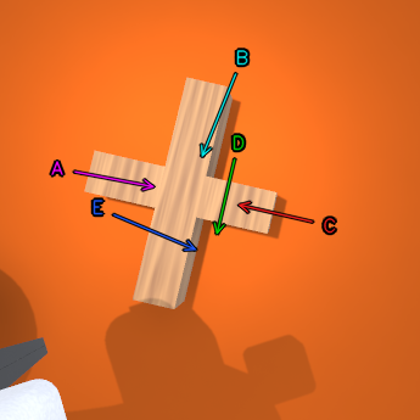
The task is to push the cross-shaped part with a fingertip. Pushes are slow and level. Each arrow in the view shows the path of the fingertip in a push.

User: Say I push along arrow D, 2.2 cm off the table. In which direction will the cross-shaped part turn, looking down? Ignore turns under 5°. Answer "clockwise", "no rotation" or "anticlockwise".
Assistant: clockwise
